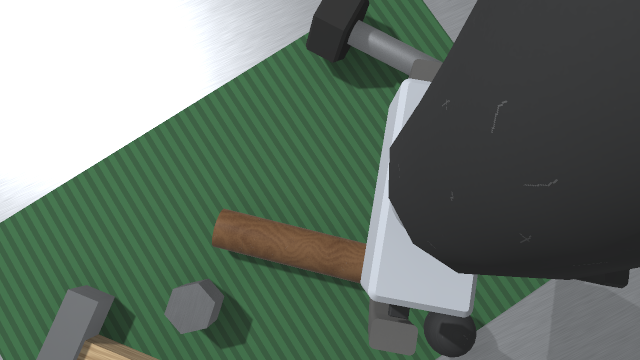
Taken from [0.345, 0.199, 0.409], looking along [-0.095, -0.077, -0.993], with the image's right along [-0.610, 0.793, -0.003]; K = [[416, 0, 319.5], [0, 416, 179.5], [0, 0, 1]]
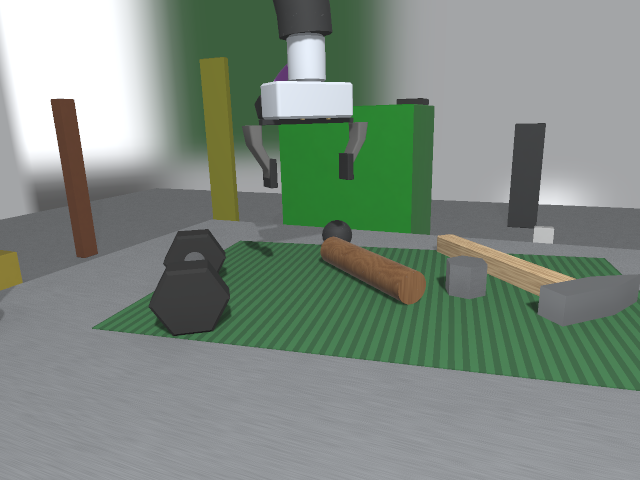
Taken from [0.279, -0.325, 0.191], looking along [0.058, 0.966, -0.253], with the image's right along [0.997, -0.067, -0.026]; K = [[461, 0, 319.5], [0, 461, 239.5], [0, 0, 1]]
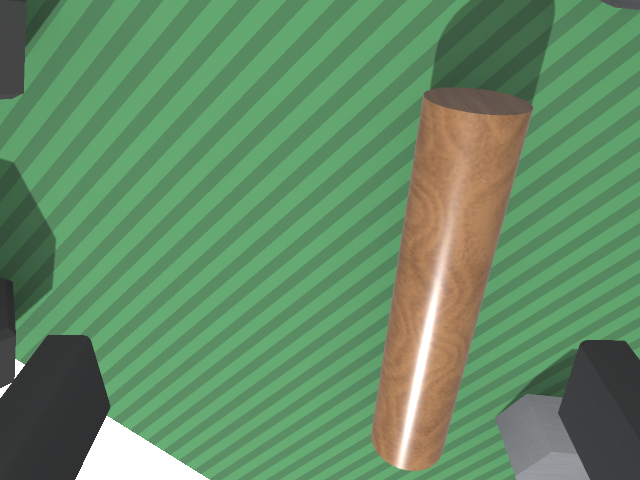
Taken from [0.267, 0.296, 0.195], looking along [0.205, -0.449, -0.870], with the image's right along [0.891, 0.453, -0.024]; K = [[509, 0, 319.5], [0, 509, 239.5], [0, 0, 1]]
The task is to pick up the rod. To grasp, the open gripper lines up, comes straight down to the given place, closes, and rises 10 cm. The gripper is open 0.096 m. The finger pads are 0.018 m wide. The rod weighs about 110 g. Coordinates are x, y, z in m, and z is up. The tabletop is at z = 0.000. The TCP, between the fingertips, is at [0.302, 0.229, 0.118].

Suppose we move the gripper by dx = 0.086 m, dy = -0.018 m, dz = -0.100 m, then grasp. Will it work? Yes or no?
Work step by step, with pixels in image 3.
Open fingertips: [378, 302] and [604, 303]
Their height above the table: 0.017 m
Way in: clear.
The fingers overlap it by 0.019 m from their tips.
Width at the pads: 0.036 m
Once gripped, the pads press on it head-on.
Weight: about 110 g
Center of mass: [435, 302], 0.001 m horizontally from the middle of where it's gripped
The pads can hold that.
Answer: Yes
